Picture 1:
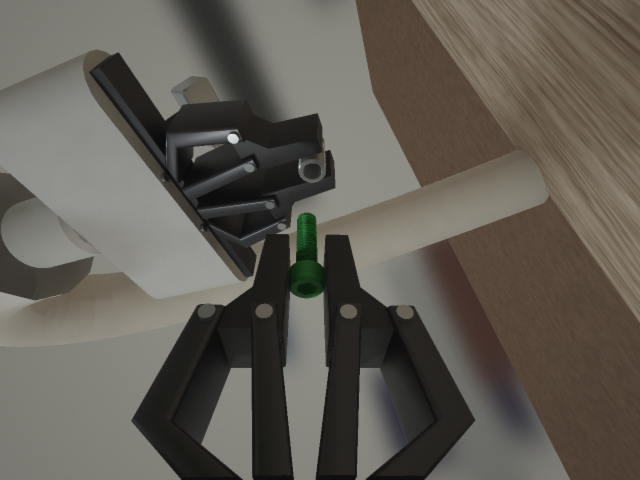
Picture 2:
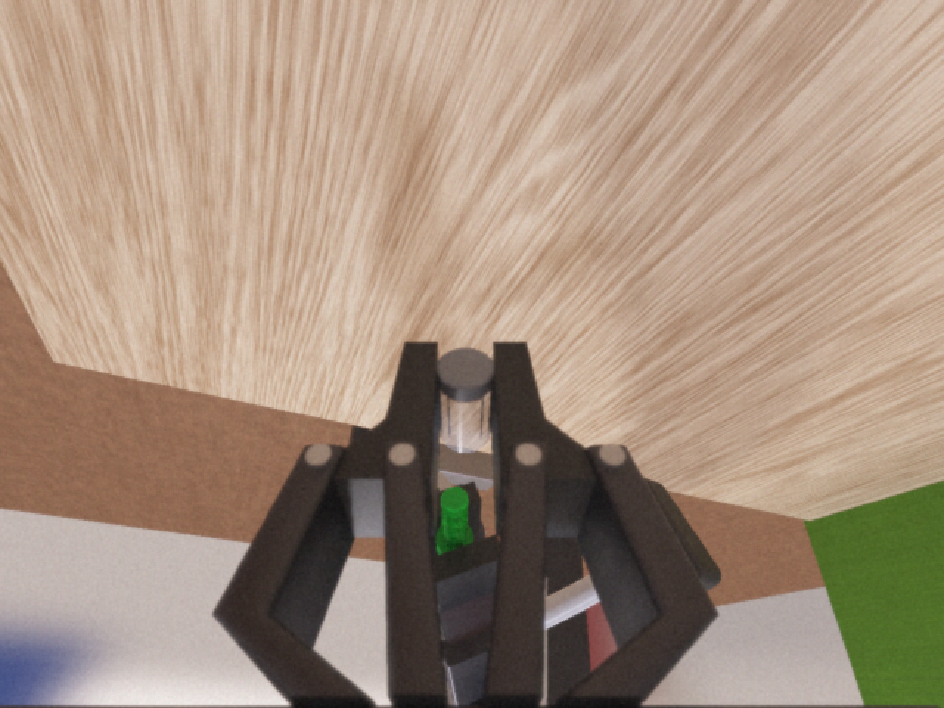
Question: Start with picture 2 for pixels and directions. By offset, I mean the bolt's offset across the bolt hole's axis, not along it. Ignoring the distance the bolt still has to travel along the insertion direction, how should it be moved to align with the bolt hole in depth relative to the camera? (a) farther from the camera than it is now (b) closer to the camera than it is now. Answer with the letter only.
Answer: a
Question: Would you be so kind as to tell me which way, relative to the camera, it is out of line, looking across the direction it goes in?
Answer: Toward the camera
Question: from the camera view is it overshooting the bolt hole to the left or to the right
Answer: to the left
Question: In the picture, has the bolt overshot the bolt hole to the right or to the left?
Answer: It has overshot to the left.
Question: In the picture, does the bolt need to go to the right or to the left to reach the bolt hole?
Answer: It needs to go to the right.
